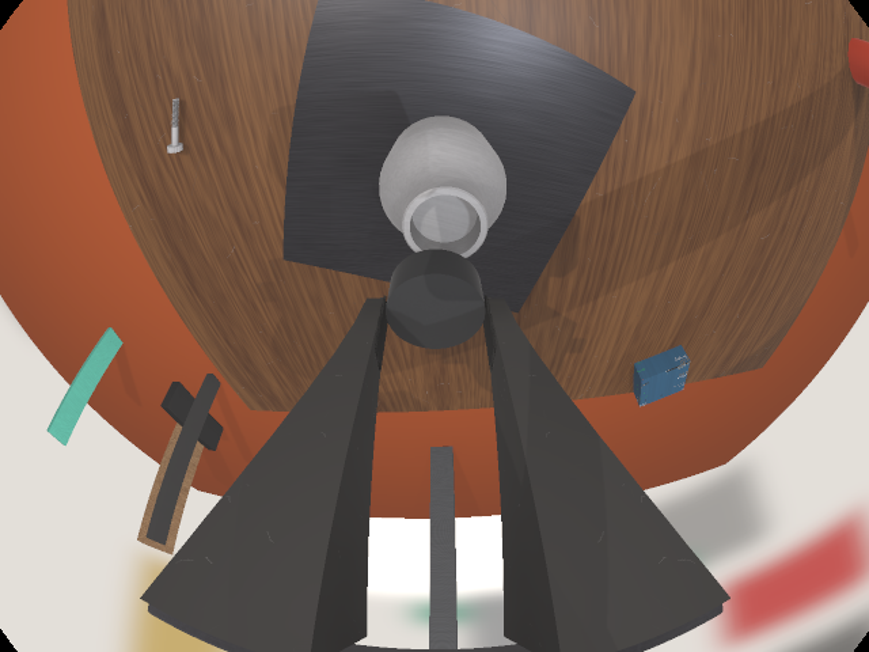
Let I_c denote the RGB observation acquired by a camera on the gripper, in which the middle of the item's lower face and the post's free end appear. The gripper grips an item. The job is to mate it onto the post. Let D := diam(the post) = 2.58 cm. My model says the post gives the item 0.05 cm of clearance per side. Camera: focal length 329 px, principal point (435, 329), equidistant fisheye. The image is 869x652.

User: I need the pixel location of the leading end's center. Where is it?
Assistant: (435, 287)
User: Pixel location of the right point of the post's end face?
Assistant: (486, 227)
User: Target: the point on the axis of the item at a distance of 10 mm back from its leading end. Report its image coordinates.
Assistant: (435, 307)
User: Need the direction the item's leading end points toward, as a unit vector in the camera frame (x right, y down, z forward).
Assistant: [0.00, -0.70, 0.72]
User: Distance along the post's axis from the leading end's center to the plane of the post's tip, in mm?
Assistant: 1.2 mm
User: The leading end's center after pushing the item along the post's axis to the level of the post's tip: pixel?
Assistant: (435, 285)
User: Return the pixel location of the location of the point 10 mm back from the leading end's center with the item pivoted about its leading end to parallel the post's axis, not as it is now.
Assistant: (435, 307)
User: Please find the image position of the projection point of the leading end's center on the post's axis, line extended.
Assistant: (445, 229)
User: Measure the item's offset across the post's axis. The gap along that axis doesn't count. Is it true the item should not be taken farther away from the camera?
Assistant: Yes
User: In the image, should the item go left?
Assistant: No
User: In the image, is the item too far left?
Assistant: Yes
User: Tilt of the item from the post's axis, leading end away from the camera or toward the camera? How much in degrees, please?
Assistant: 0 degrees
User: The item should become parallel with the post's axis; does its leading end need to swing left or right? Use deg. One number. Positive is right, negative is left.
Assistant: 0
